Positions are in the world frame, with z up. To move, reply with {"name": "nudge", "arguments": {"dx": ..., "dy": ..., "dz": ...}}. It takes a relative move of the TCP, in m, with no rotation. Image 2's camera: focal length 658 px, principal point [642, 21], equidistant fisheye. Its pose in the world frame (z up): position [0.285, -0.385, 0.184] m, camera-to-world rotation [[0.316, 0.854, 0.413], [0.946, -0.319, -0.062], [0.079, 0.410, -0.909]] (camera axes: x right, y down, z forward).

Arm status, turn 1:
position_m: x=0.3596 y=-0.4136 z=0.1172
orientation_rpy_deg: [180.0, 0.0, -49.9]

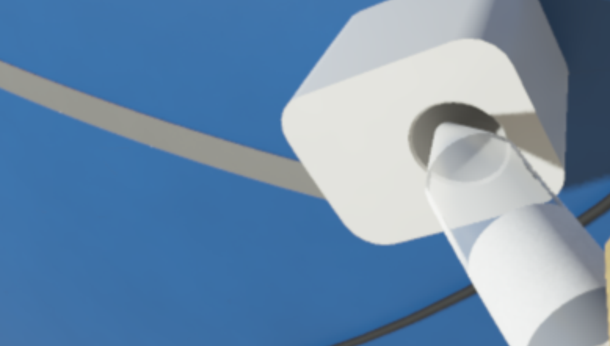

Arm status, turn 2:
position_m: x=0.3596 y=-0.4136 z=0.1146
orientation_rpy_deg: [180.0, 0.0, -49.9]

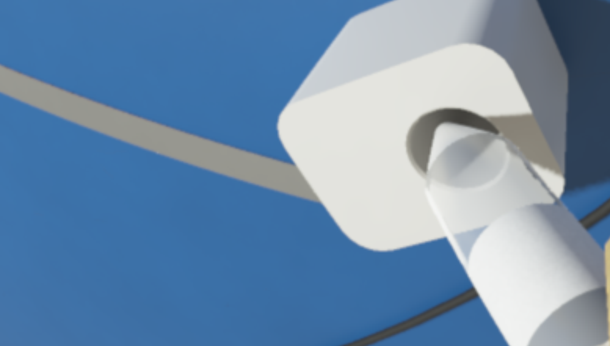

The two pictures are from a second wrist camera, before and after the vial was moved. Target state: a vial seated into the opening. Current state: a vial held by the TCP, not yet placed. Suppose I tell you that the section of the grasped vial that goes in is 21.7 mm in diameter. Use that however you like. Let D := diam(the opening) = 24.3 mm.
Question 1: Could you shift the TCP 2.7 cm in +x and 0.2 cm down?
{"name": "nudge", "arguments": {"dx": 0.0270, "dy": 0.0000, "dz": -0.0020}}
